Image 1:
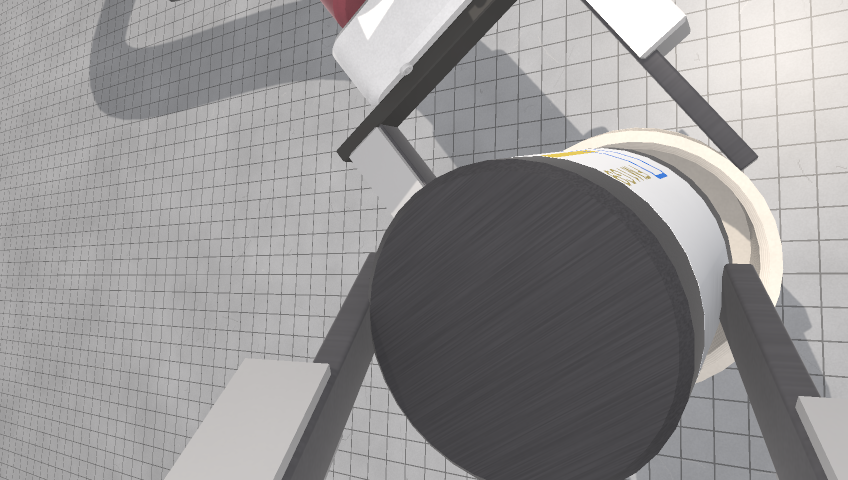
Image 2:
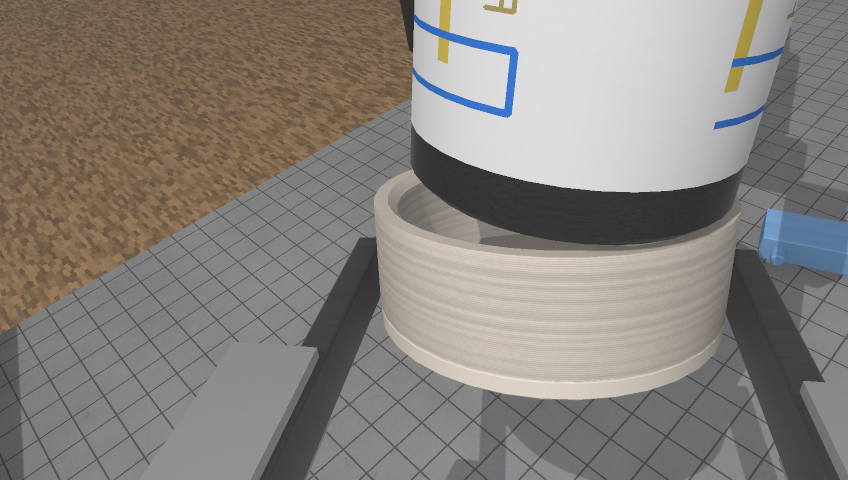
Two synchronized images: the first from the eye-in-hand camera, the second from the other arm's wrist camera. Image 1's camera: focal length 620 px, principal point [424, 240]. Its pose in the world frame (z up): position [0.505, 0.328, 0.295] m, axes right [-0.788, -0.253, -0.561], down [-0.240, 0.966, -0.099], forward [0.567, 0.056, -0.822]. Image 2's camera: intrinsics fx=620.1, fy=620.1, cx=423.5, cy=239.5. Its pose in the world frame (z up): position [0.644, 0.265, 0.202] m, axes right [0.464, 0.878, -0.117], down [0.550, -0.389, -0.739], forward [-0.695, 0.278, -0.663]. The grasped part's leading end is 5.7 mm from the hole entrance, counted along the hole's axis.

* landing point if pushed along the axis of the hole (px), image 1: [607, 258]
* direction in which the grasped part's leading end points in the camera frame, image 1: [0.51, -0.16, 0.85]
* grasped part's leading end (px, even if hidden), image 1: [605, 263]
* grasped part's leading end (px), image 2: [564, 171]
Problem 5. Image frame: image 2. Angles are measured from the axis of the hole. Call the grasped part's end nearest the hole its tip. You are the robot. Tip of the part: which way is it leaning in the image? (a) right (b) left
b
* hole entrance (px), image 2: [547, 190]
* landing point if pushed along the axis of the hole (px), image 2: [563, 198]
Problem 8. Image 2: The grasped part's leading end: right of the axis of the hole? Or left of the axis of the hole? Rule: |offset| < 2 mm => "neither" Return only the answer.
right
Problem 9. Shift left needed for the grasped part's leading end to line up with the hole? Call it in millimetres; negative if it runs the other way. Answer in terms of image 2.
3.4
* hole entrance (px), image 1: [630, 266]
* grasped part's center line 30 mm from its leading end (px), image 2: [589, 19]
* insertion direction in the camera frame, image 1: [0.36, -0.20, 0.91]
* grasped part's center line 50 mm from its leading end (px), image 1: [542, 308]
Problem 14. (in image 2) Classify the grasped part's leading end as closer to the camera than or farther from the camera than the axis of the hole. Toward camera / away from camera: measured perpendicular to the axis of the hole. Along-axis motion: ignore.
closer
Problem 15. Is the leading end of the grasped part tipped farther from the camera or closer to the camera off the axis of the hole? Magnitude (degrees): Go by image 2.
farther, 8°
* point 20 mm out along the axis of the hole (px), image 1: [625, 285]
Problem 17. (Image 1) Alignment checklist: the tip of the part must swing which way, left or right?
left
